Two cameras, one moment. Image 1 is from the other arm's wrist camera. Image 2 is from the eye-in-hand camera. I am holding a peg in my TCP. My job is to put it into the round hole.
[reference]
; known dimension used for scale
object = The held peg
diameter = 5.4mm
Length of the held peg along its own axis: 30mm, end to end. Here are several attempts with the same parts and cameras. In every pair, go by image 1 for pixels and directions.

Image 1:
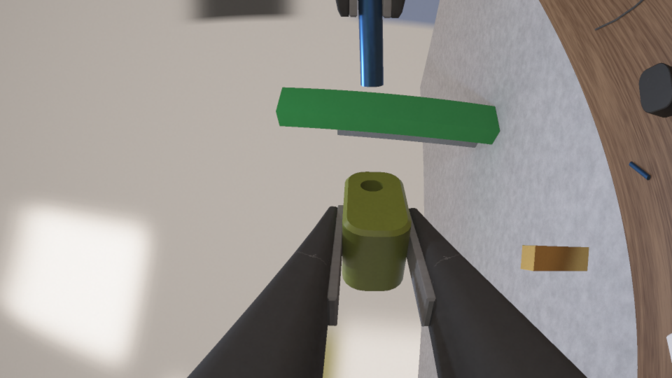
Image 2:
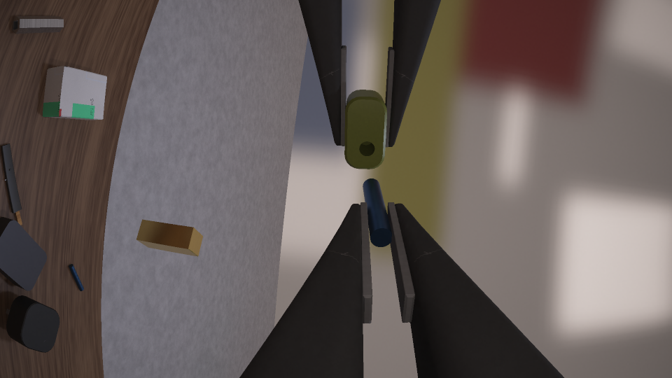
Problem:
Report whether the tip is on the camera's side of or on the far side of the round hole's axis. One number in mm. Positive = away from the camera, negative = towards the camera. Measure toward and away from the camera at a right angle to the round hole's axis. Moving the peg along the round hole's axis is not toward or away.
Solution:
4

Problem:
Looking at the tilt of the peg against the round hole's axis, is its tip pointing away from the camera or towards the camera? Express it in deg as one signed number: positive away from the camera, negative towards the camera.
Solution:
1

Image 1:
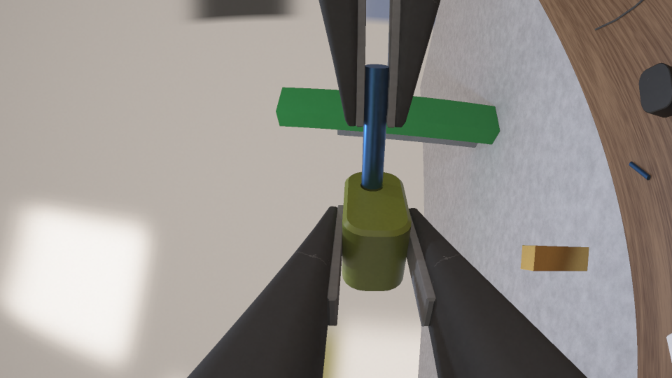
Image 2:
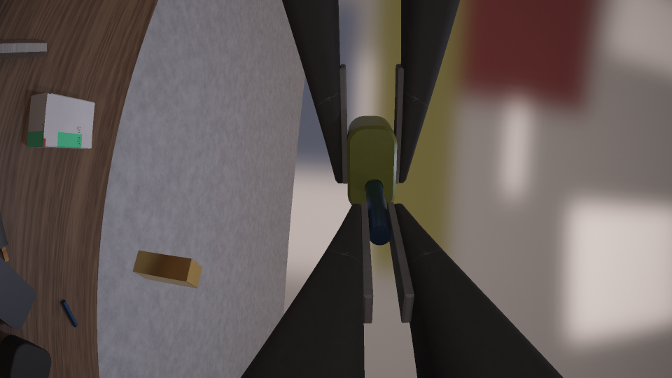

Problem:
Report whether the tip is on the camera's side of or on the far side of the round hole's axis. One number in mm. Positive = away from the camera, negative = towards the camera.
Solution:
0

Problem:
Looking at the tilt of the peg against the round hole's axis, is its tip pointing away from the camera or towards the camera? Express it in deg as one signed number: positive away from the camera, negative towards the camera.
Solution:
0

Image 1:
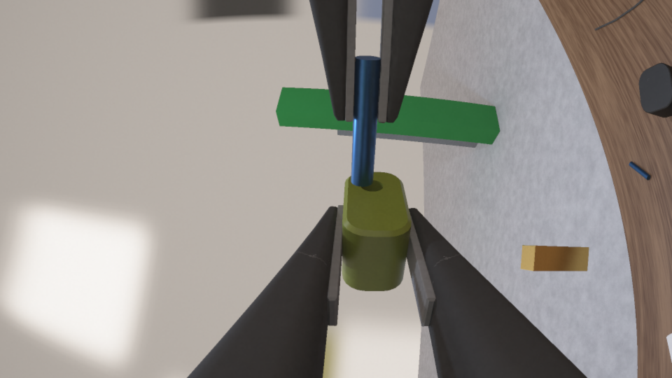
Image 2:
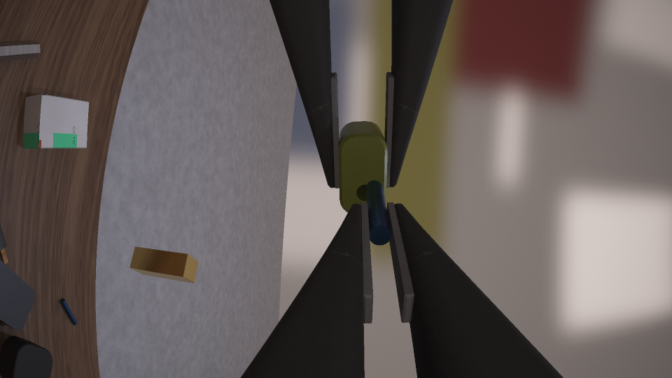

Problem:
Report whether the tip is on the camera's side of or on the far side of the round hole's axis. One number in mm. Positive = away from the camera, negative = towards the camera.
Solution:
-3

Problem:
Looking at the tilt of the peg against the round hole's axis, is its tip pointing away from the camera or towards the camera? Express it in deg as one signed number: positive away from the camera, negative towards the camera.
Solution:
2

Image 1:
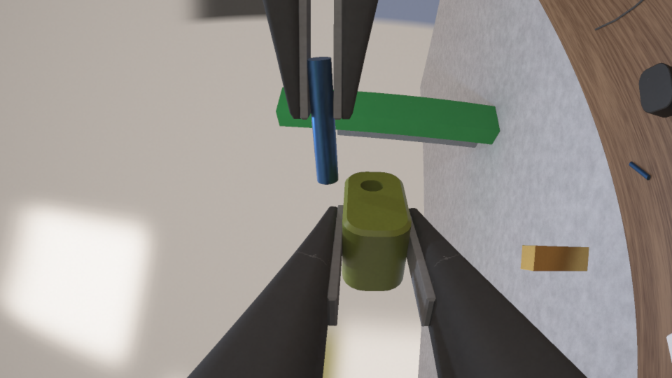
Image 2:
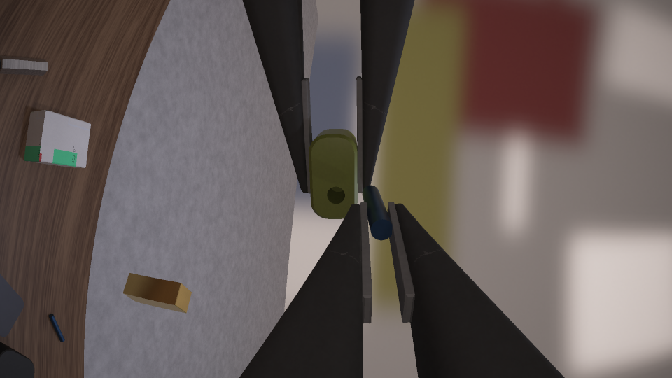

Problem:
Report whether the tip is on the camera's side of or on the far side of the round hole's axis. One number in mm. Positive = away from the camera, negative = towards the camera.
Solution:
-1

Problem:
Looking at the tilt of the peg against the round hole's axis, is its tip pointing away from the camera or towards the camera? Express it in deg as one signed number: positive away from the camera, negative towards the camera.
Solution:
0

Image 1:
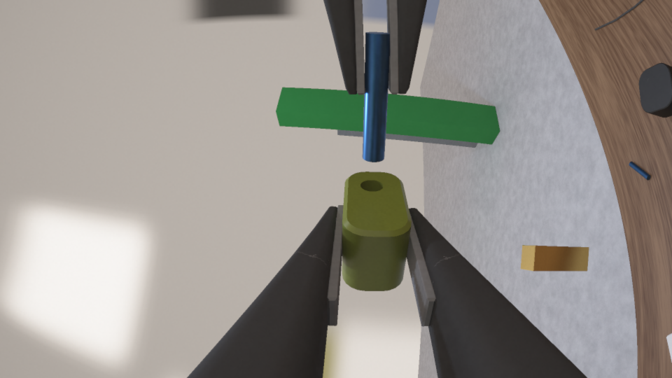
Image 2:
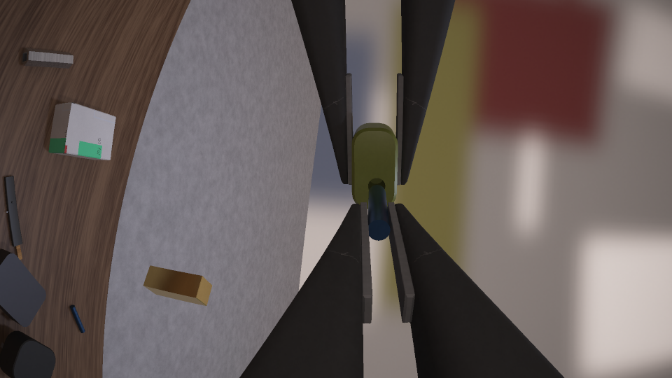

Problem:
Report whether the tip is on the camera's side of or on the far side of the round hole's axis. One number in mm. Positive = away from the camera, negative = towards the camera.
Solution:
0

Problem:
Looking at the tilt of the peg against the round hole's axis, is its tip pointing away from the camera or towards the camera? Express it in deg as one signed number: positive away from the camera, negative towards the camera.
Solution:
0

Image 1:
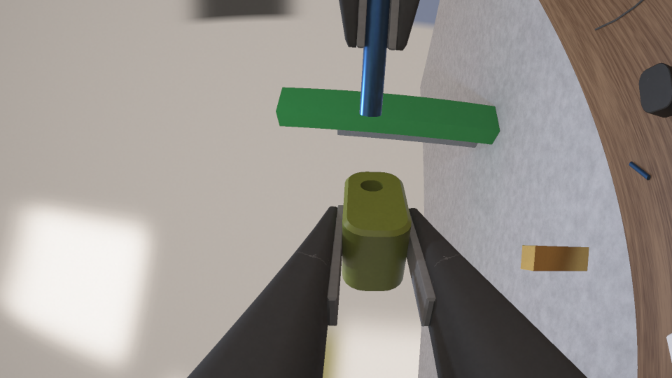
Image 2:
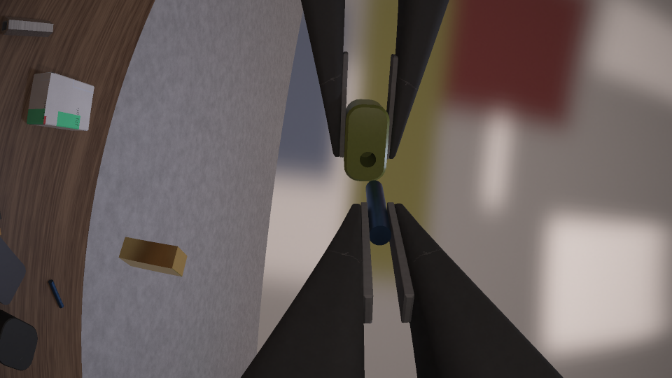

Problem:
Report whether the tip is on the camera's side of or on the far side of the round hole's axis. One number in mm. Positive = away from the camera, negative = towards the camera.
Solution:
4

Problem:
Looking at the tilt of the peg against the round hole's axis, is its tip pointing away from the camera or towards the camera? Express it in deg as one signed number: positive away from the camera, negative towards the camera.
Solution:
-1
